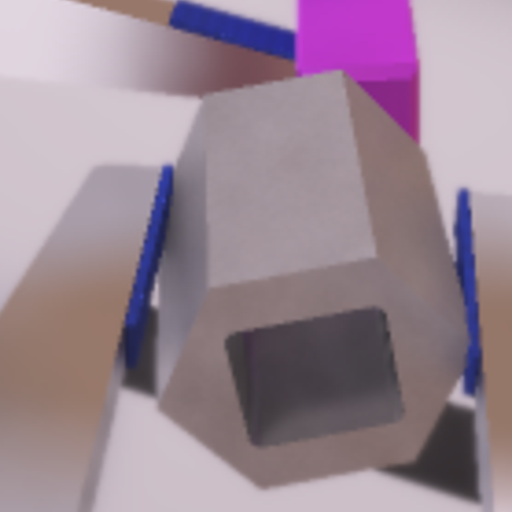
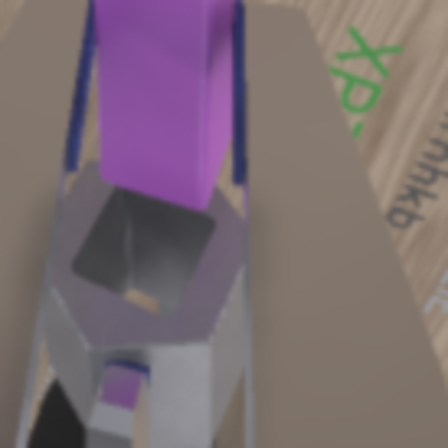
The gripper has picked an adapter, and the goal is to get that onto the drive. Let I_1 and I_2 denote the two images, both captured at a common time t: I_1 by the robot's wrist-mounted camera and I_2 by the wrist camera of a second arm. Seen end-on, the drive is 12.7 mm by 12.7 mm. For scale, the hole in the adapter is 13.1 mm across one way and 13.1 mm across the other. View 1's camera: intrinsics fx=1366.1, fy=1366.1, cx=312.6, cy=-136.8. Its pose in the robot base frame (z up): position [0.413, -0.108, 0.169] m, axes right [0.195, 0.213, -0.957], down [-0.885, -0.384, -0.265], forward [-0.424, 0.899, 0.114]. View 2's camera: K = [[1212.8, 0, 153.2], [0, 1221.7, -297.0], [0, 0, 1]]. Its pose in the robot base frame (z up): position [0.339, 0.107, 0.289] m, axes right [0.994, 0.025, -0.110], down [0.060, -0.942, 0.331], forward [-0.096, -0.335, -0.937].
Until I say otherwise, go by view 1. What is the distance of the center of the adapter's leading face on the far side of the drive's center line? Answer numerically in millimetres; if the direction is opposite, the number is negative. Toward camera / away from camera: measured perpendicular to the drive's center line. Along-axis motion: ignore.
1

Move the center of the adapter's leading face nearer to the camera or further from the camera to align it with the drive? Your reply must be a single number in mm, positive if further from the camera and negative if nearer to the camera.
-1

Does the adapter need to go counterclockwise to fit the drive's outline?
No

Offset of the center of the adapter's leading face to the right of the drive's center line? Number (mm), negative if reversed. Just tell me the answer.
-7

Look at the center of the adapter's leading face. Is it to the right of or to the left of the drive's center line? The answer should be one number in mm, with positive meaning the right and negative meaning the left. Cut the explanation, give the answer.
-7

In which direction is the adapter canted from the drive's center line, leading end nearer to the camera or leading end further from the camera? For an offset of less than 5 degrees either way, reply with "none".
none
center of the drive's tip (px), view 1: (359, 122)
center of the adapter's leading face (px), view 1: (292, 175)
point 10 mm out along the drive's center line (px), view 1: (363, 185)
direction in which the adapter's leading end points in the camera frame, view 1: [-0.09, -0.43, 0.90]
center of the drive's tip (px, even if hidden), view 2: (168, 156)
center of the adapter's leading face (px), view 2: (144, 244)
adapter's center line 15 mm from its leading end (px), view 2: (148, 310)
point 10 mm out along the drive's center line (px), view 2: (168, 209)
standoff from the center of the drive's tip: 7 mm
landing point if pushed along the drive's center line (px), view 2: (144, 204)
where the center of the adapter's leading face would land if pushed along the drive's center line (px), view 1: (293, 129)
